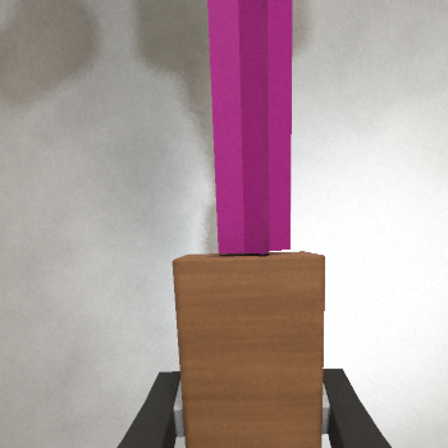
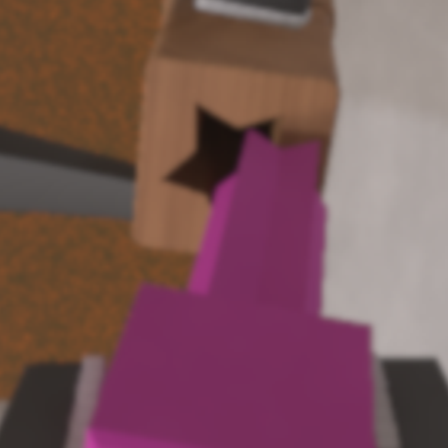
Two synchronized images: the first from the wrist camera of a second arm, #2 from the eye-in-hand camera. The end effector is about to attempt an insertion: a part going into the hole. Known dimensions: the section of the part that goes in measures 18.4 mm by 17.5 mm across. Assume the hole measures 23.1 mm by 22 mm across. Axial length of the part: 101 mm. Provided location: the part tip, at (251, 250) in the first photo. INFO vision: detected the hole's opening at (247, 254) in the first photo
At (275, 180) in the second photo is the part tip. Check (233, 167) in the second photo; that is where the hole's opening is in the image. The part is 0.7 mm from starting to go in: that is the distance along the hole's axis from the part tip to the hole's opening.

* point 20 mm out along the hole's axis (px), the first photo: (245, 161)
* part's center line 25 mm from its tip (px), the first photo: (249, 138)
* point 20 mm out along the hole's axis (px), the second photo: (228, 213)
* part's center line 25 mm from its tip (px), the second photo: (265, 240)
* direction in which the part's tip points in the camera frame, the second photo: [0.09, -0.51, 0.86]
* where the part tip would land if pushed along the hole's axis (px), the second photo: (275, 179)
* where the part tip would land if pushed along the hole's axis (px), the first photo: (251, 253)
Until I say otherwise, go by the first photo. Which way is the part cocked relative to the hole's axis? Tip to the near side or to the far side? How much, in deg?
3 deg to the far side
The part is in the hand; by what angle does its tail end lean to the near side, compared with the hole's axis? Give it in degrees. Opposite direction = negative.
3
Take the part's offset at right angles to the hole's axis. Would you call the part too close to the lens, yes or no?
No
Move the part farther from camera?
No
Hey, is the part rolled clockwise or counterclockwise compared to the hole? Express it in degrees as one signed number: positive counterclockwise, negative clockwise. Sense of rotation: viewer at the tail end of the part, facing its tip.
-2
